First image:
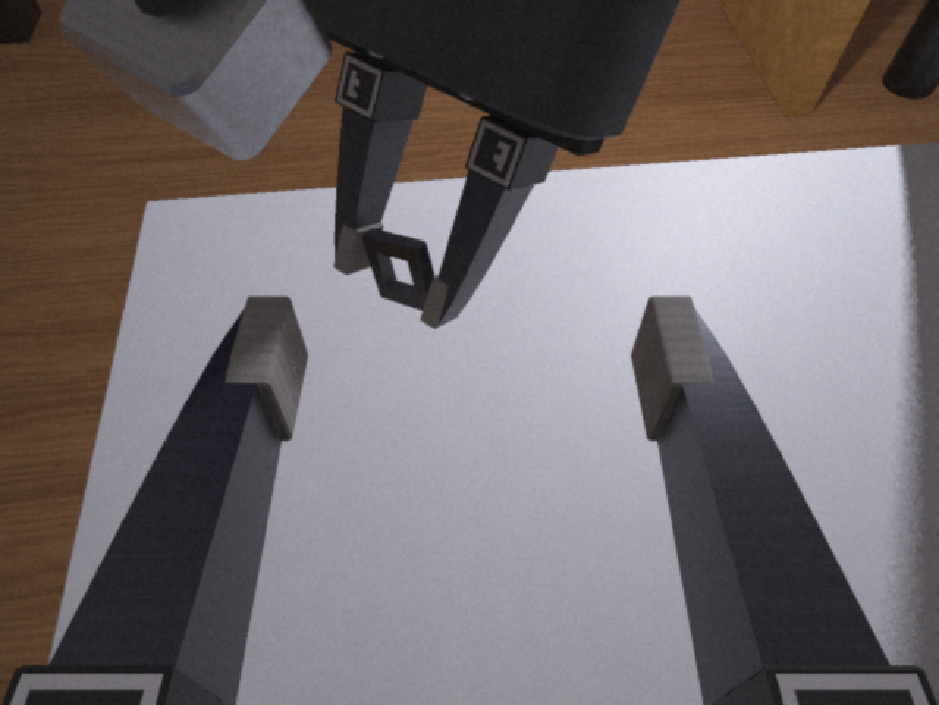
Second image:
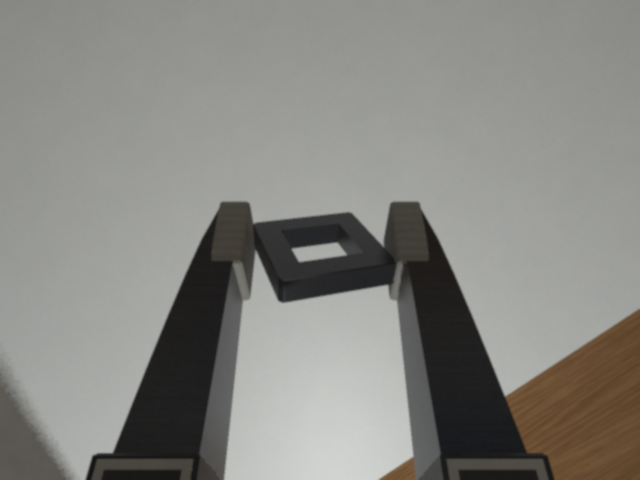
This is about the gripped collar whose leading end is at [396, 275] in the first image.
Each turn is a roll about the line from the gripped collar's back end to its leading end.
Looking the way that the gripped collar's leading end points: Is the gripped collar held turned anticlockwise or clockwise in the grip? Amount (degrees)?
clockwise, 19°
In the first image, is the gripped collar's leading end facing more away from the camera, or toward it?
toward
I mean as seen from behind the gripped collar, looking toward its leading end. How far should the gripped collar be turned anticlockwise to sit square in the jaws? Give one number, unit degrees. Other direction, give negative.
19
